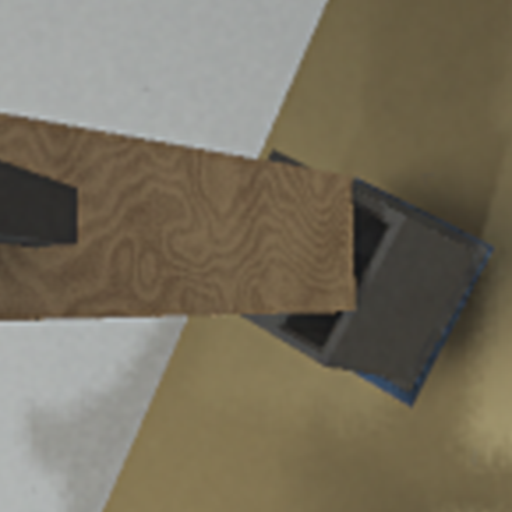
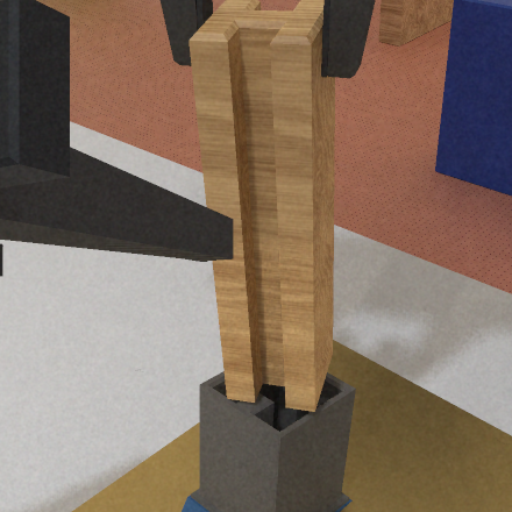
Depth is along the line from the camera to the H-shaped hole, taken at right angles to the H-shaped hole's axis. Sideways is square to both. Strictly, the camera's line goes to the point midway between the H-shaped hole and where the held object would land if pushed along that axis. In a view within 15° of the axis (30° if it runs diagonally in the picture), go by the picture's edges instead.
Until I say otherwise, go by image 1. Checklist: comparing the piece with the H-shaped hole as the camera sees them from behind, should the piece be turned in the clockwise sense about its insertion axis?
Yes
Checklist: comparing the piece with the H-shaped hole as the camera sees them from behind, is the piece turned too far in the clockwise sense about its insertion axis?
No
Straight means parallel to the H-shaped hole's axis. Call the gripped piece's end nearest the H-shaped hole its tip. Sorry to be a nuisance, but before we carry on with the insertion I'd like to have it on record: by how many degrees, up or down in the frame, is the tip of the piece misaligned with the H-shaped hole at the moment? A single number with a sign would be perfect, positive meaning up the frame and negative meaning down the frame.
+8°
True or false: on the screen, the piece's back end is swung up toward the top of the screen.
False
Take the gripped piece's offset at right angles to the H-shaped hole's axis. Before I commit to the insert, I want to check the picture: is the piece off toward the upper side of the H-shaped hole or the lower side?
It's off toward the upper side in the picture.
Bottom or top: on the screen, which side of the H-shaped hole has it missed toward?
top
